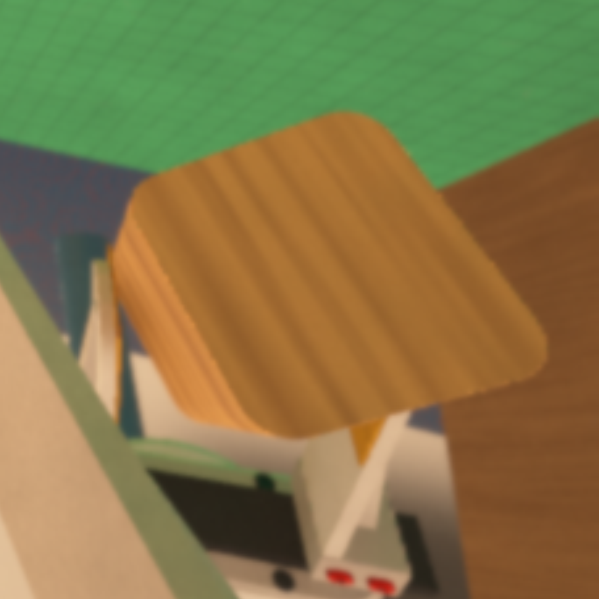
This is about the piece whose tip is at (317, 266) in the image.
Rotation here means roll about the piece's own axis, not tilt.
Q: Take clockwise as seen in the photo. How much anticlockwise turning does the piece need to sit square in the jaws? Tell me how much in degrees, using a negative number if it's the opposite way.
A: -24.2

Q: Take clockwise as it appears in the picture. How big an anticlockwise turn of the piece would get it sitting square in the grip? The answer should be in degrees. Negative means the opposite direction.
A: -24.2

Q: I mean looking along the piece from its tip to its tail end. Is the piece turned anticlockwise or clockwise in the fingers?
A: Anticlockwise
